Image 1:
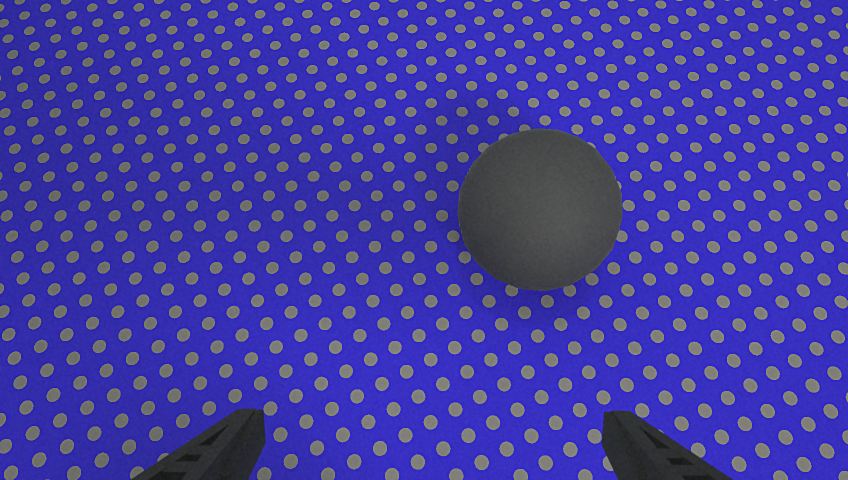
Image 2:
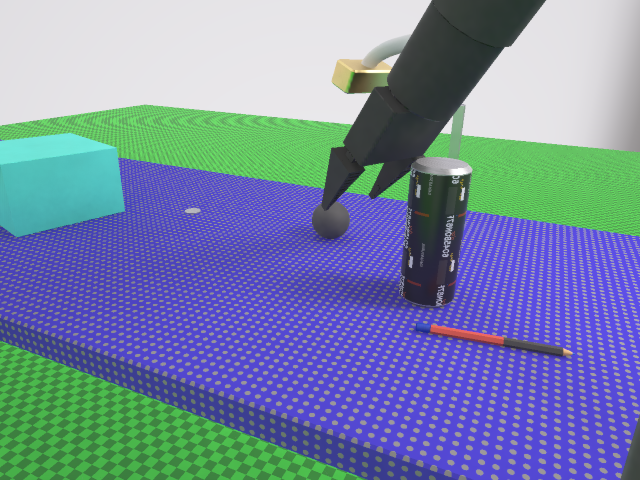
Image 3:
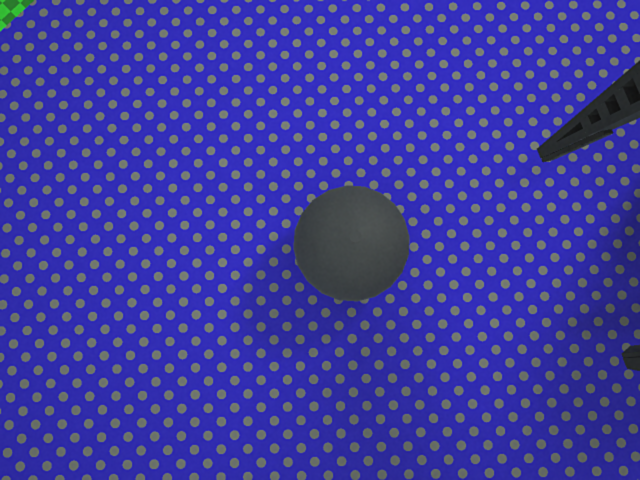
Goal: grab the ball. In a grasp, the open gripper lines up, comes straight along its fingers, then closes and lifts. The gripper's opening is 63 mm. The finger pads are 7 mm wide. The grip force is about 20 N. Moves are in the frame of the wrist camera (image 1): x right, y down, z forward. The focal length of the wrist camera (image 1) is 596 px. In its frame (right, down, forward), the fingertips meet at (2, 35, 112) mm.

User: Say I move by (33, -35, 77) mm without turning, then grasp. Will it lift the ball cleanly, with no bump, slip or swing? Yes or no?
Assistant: Yes

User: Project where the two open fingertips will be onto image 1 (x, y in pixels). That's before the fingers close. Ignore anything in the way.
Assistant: (434, 239) and (634, 239)

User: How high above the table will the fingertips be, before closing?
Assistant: 10 mm

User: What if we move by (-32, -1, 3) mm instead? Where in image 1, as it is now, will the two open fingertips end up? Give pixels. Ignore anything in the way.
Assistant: (103, 417) and (430, 419)

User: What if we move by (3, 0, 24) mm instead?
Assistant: (307, 392) and (584, 393)
